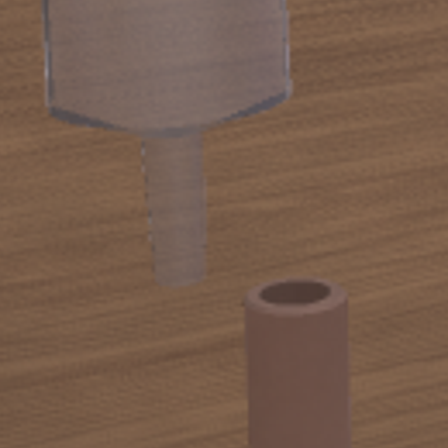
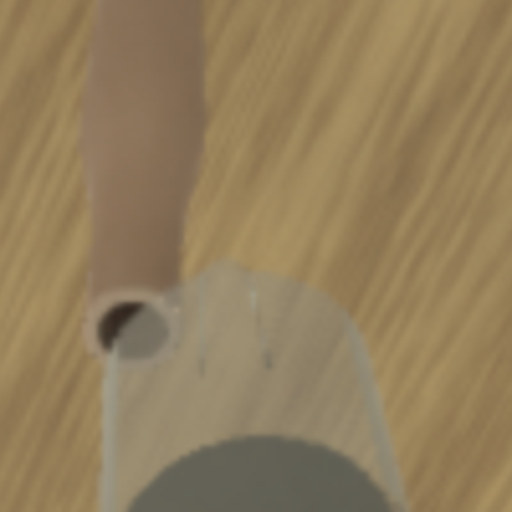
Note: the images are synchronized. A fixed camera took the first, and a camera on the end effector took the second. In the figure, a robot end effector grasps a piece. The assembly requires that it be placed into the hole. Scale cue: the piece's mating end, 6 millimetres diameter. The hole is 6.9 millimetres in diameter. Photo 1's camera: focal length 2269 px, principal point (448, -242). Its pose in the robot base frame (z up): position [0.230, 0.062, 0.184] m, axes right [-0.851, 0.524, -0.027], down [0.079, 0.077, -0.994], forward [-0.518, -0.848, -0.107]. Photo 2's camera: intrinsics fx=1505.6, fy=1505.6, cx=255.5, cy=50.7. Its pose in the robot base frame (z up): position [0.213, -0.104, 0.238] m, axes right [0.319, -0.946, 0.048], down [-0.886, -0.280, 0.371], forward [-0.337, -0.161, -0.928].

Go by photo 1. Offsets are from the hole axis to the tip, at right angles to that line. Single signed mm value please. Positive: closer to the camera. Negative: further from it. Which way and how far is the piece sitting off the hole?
-2
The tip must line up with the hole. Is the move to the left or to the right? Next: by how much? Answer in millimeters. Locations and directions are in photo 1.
Right, 11 mm
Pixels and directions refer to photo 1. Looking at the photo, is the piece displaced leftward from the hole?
Yes
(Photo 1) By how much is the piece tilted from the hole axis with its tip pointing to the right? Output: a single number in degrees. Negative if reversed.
1
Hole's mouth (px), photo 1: (295, 292)
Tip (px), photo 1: (180, 279)
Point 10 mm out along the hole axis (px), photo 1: (291, 190)
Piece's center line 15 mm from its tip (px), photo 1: (171, 123)
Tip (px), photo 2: (226, 280)
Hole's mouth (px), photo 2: (132, 331)
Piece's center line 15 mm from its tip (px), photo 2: (236, 371)
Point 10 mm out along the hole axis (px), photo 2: (129, 391)
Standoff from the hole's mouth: 1 mm
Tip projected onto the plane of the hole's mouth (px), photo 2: (225, 273)
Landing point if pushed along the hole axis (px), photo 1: (180, 292)
